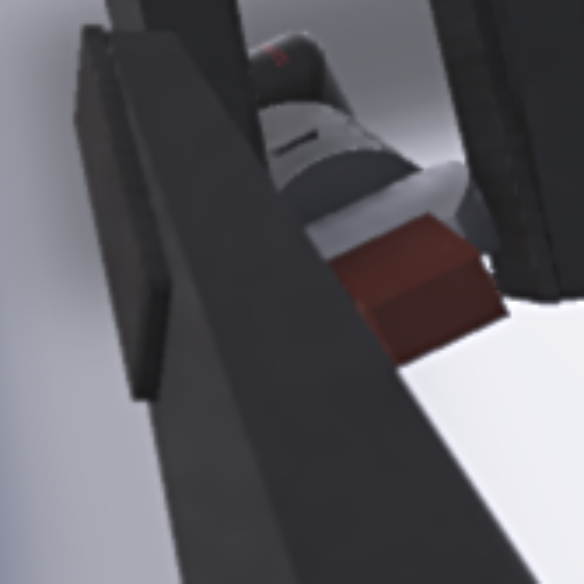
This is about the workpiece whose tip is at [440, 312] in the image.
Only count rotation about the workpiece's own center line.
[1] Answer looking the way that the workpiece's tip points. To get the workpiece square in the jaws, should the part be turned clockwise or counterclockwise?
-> counterclockwise
